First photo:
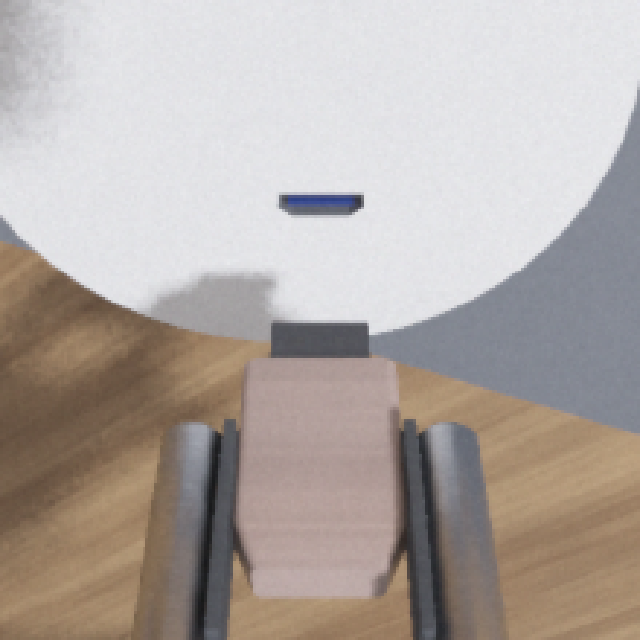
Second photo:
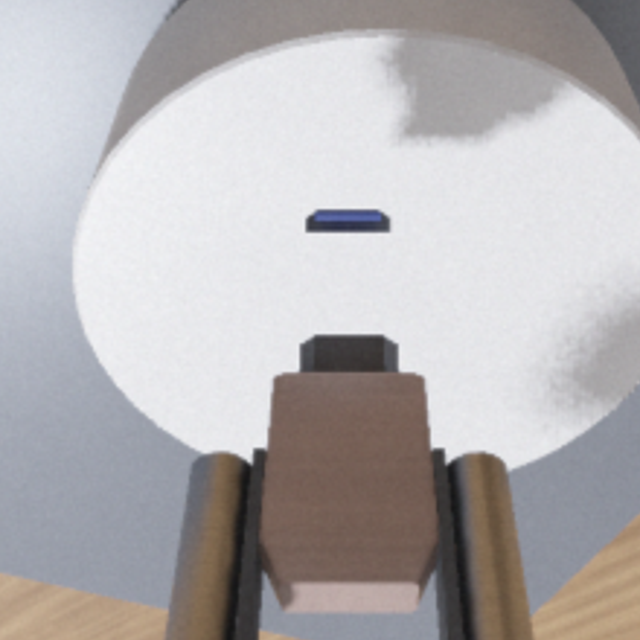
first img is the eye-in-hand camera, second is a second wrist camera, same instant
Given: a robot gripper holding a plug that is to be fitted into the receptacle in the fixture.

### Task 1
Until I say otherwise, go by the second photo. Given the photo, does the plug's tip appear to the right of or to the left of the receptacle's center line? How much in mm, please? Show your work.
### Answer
Tip at (349, 344), receptacle at (348, 220)
Gap along the axis ≈ 29.5 mm
Pushed straight in, it lands at (349, 220)
Its miss has a component of 0.8 px to the right
Scale that way ≈ 5.97 px/mm
Offset = 0.8 / 5.97 = 0.1 mm
Answer: 0.1 mm right
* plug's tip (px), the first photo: (319, 330)
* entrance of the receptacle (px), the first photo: (320, 205)
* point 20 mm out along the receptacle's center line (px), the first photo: (320, 285)
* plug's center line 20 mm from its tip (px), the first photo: (319, 441)
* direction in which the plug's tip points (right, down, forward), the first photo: [0.00, -0.64, 0.77]
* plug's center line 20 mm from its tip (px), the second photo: (349, 455)
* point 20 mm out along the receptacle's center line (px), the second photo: (348, 300)
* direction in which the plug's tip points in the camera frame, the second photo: [0.00, -0.64, 0.77]
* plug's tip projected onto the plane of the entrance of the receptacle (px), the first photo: (320, 205)
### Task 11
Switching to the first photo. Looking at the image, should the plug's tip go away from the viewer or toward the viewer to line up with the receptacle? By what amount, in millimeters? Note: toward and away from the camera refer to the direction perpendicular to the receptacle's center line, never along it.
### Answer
0.0 mm
